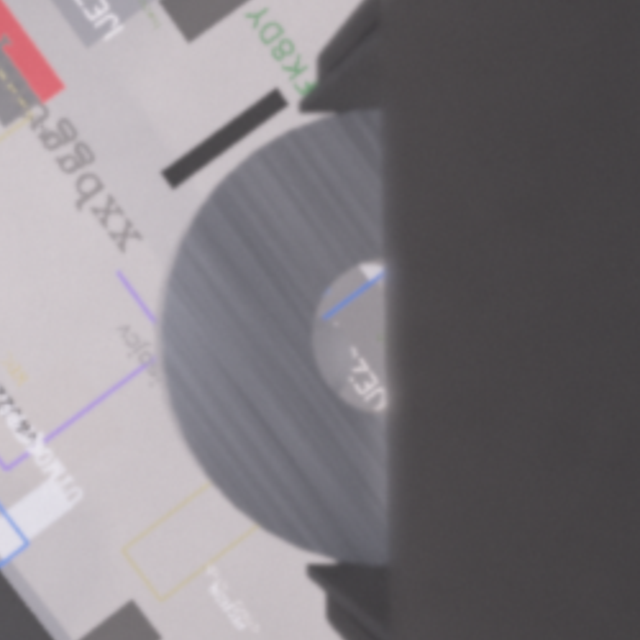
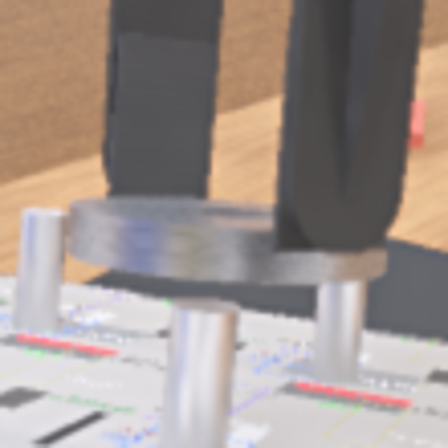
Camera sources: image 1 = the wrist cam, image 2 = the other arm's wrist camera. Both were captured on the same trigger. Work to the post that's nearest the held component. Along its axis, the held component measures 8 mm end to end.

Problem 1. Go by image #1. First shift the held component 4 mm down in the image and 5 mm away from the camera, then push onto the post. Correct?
Not yet. That move goes the wrong way. Shift the held component 4 mm down in the image and 5 mm toward the camera. Then push it straight on.
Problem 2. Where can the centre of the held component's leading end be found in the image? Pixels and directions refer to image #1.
(366, 337)
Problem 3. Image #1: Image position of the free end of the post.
(311, 360)
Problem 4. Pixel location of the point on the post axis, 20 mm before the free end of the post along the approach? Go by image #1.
(357, 368)
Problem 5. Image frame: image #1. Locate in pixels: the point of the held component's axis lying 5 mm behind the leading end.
(379, 337)
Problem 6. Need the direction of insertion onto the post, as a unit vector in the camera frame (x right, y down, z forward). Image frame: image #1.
[-0.13, -0.02, 0.99]
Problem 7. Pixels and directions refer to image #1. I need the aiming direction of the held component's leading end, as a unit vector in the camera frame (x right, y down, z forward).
[-0.13, 0.01, 0.99]
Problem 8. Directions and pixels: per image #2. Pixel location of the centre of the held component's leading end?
(228, 259)
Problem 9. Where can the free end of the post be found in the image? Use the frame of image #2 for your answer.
(206, 305)
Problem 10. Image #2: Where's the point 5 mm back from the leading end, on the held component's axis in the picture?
(230, 229)
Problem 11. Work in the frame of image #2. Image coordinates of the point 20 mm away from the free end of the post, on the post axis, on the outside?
(217, 183)
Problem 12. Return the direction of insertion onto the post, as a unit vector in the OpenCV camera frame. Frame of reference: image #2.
[-0.10, 1.00, 0.02]
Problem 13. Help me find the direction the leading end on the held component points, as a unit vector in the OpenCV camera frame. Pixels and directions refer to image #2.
[-0.08, 1.00, 0.00]
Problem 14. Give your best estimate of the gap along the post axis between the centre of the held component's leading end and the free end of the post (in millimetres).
7 mm
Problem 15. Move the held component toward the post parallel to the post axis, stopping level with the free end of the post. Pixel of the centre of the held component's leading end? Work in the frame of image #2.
(224, 300)
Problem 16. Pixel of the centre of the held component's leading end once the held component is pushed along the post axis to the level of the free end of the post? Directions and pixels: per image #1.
(350, 335)
